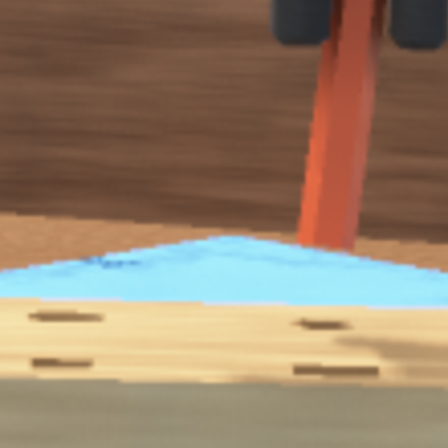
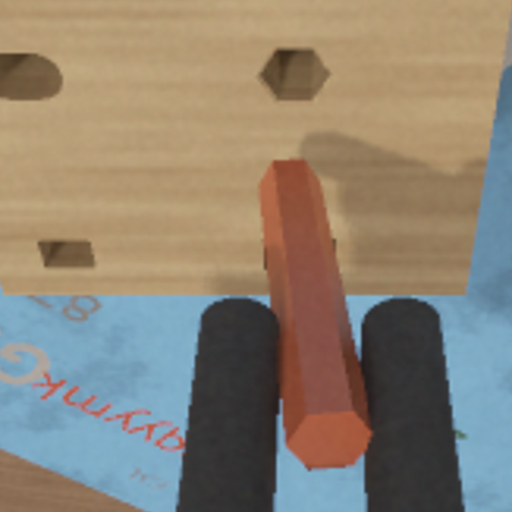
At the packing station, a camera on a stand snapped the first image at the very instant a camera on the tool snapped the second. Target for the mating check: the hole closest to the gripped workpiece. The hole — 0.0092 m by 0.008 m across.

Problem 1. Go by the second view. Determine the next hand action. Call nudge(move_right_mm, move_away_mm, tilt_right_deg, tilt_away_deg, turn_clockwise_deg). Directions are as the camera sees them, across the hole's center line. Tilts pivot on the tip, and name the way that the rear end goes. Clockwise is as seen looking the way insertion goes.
nudge(0.2, -7.9, -6, 10, 0)
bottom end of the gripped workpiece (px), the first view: x=325, y=247
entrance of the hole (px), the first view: x=325, y=323
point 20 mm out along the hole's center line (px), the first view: x=329, y=181
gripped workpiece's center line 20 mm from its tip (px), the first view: x=344, y=102
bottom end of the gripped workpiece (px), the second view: x=289, y=183
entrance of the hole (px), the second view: x=294, y=76
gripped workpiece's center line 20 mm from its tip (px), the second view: x=304, y=275
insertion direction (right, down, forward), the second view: [0.00, -0.69, 0.73]
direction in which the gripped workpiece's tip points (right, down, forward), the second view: [-0.11, -0.55, 0.83]
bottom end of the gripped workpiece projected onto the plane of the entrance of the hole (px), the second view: x=291, y=125
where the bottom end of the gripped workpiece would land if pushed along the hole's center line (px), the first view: x=323, y=334
